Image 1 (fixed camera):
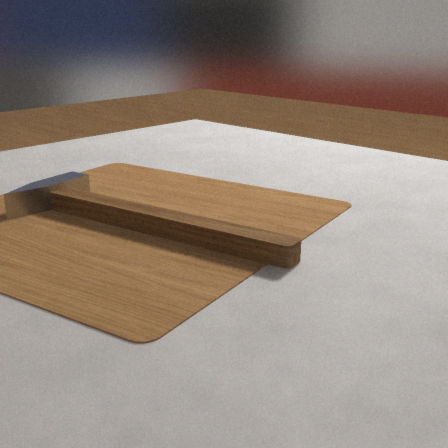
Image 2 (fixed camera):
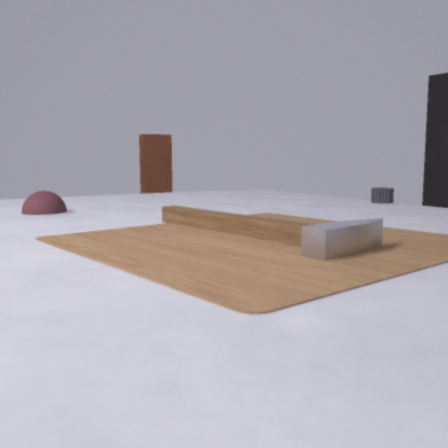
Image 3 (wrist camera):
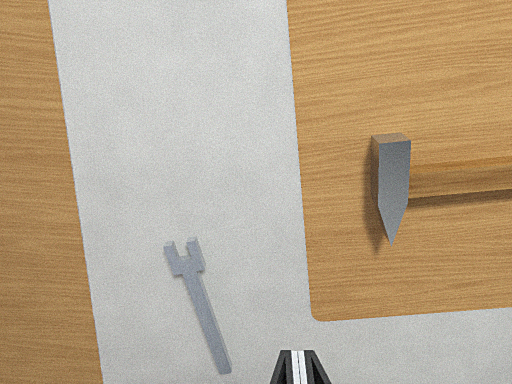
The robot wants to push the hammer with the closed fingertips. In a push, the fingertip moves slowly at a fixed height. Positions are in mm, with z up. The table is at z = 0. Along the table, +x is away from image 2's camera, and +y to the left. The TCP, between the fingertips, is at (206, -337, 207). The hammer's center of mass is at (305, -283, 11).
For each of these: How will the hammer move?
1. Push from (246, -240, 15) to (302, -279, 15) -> It slides along with almost no turn.
